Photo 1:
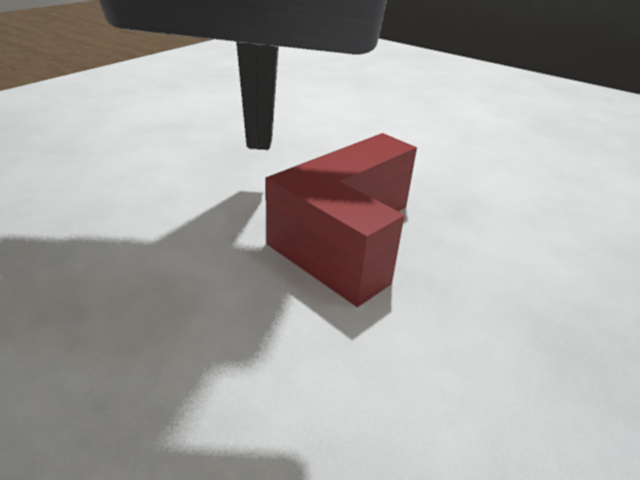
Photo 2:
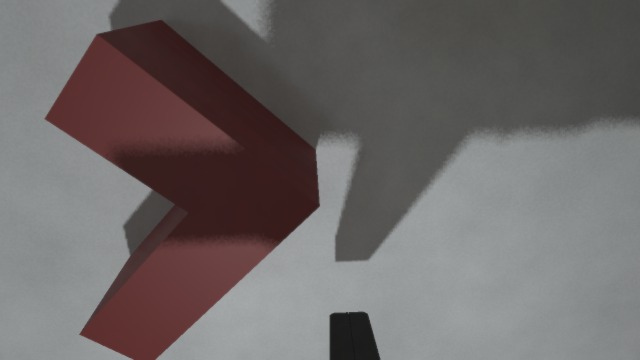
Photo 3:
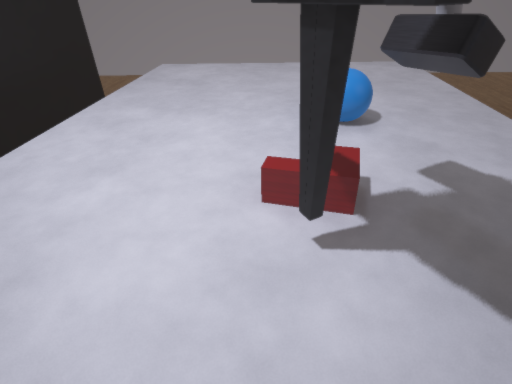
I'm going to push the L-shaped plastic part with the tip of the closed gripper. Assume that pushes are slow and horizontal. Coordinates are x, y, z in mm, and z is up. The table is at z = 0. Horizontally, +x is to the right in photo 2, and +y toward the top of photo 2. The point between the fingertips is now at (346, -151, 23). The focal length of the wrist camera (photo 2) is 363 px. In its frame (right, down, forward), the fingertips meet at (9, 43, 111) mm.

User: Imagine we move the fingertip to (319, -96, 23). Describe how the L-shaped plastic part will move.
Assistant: It slides, and turns counterclockwise by about 30° (seen from above).

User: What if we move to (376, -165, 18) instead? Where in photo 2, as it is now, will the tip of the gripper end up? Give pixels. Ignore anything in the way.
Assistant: (432, 334)

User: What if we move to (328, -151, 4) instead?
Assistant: (291, 278)
